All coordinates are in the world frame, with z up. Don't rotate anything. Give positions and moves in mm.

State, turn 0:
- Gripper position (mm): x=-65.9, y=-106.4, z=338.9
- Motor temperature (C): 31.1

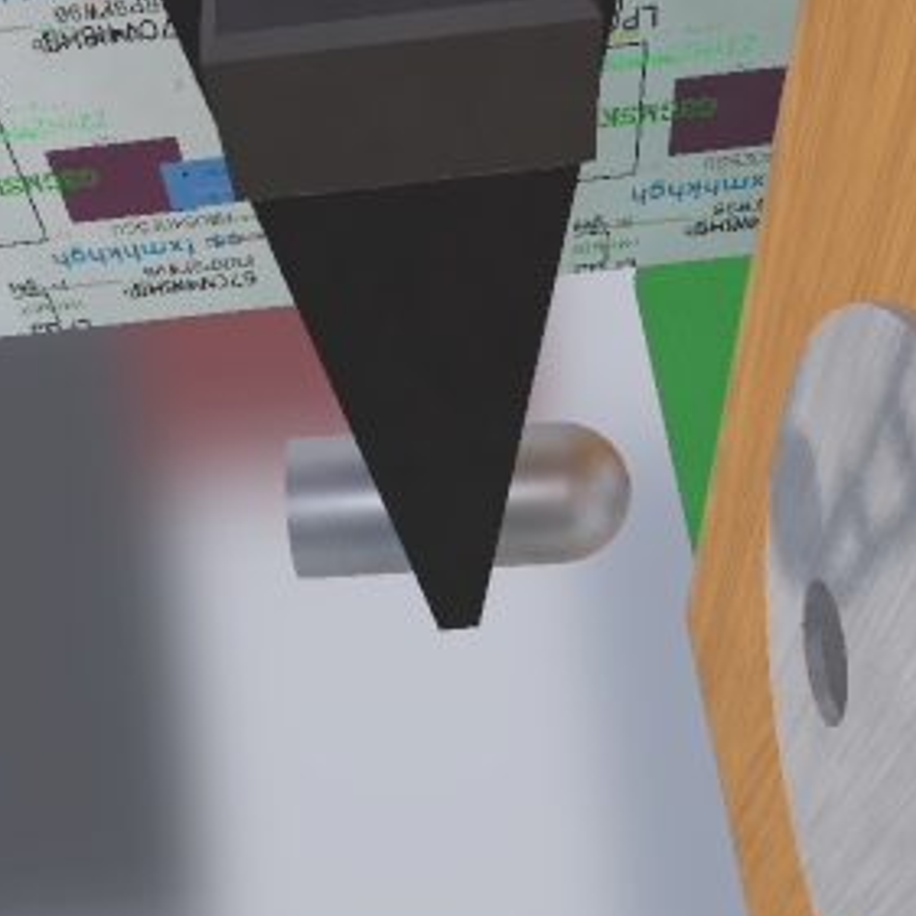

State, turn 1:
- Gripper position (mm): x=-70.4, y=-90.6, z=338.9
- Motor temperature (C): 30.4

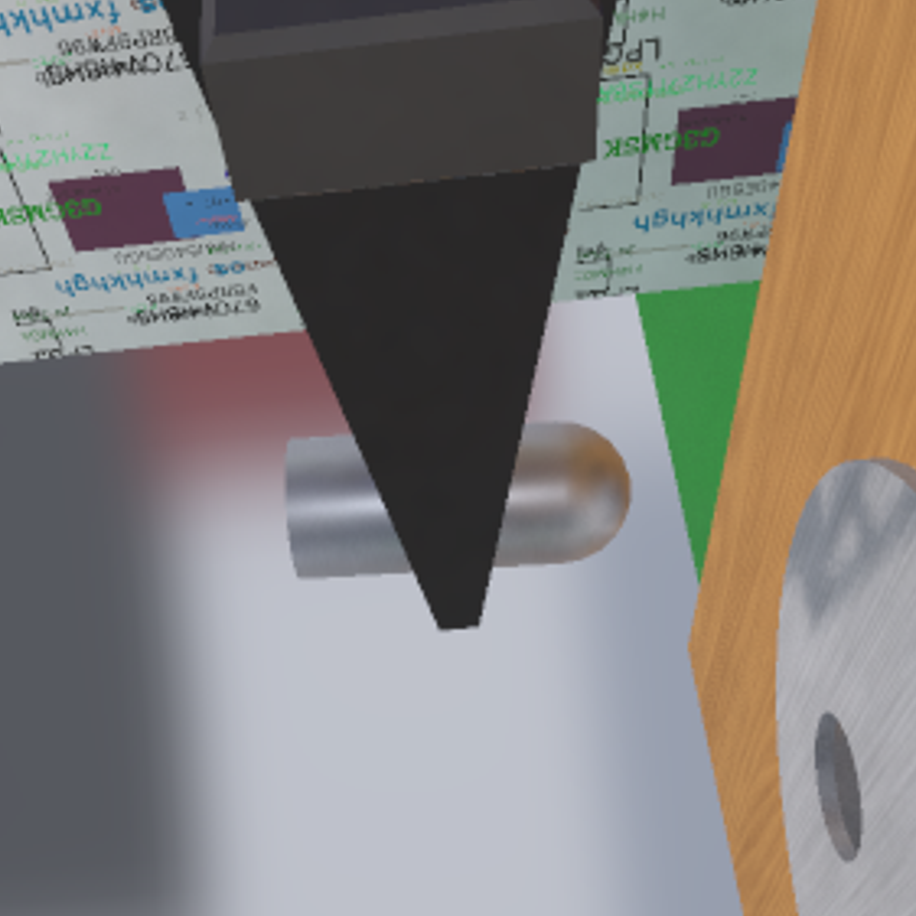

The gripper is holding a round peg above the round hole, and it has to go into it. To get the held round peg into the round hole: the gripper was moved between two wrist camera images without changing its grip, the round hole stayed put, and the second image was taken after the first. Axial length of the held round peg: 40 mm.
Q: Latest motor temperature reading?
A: 30.4 C
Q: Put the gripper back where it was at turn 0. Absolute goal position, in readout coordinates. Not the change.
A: x=-65.9, y=-106.4, z=338.9
